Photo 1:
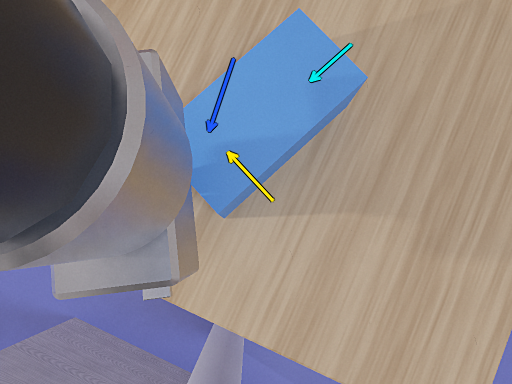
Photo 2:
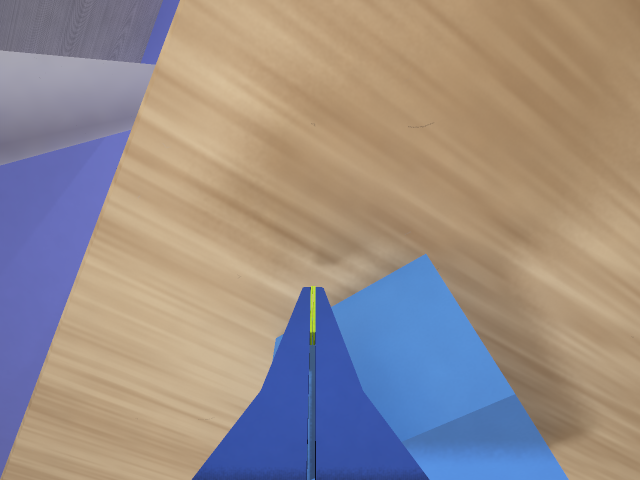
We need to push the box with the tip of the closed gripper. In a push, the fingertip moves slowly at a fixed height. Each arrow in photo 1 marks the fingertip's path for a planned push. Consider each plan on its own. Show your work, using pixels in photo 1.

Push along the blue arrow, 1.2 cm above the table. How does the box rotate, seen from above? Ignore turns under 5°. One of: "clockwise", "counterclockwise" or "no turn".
Center of mass: [259, 120]
Path: [233, 59] to [209, 130]
Looking along the push, its line passes 3.8 cm right of the center of mass.
Pushing on the right turns it counterclockwise.
Answer: counterclockwise

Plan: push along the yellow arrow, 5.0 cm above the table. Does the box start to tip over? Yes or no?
Center of mass: [259, 120]
Path: [272, 200] to [228, 153]
The push is 5.0 cm up, and the edge of the base is 4.2 cm past the center of mass.
Tipping takes table friction over about 0.8, and most tables have less.
Answer: No
